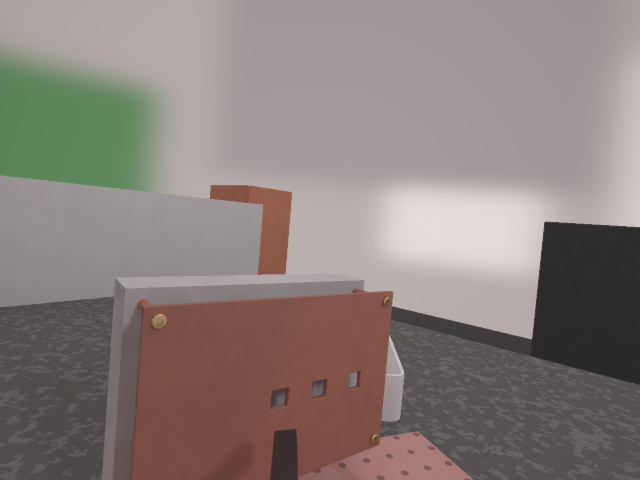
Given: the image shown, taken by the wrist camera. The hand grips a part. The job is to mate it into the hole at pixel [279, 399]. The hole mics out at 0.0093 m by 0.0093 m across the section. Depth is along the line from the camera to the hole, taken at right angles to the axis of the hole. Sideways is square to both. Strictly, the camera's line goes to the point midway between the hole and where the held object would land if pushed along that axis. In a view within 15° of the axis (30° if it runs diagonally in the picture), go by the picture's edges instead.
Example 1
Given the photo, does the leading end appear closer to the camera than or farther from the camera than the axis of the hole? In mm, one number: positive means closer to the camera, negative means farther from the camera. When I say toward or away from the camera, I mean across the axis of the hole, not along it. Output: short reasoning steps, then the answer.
Leading end at (286, 440), hole at (279, 399)
Gap along the axis ≈ 24.5 mm
Pushed straight in, it lands at (258, 413)
Its miss has a component of 8.0 px closer to the camera
Scale that way ≈ 1.66 px/mm
Offset = 8.0 / 1.66 = 4.8 mm
So: 4.8
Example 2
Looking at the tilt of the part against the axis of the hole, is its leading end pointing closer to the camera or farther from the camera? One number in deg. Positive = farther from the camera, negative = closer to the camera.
26
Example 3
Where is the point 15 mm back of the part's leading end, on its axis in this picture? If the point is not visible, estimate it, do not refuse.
(285, 462)
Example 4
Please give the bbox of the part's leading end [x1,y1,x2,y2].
[274, 428, 297, 452]
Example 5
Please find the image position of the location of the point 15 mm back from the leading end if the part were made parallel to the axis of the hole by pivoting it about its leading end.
(306, 461)
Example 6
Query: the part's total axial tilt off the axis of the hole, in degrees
32
